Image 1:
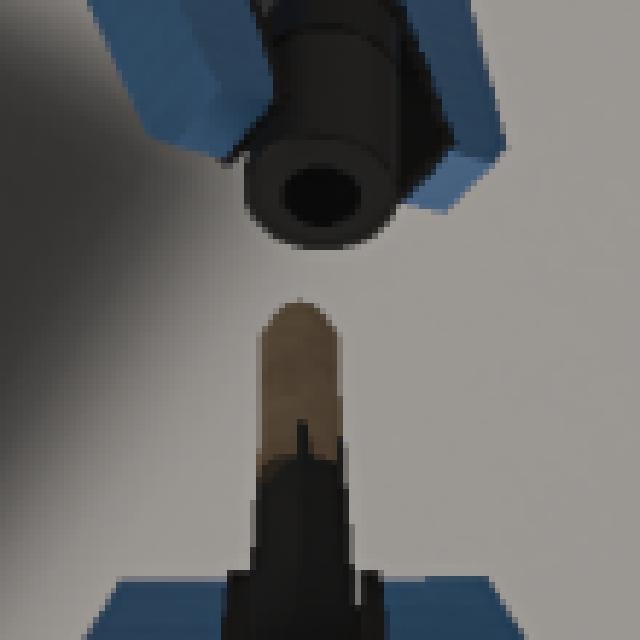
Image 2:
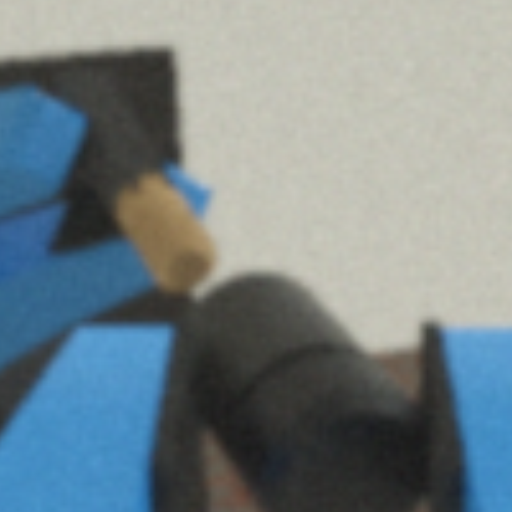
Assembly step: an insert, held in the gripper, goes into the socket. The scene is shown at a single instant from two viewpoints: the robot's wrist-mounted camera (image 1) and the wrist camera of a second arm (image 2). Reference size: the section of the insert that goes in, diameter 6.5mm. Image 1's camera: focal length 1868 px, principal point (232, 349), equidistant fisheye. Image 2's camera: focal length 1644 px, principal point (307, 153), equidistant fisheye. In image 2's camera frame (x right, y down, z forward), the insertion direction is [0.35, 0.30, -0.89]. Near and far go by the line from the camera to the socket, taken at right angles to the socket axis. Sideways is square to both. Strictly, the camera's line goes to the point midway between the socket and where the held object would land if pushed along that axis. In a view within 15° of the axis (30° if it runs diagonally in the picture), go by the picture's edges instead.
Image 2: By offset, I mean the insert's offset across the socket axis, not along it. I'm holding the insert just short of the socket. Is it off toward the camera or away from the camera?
It's off toward the camera.
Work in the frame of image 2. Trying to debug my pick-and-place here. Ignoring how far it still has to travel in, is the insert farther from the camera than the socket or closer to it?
Closer
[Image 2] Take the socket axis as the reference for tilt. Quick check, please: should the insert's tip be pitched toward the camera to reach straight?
No
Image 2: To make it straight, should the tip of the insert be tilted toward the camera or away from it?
The tip should be tilted 2.0° away from the camera.
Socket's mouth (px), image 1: (321, 196)
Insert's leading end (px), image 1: (299, 317)
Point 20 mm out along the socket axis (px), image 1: (312, 361)
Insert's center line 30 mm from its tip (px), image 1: (300, 619)
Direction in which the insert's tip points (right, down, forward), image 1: [0.02, -0.72, 0.69]
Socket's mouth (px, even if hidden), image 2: (249, 345)
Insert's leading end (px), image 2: (190, 269)
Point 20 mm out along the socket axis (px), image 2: (182, 259)
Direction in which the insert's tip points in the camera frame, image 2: [0.30, 0.30, -0.91]
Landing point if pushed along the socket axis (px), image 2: (240, 334)
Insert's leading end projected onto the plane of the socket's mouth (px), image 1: (306, 200)
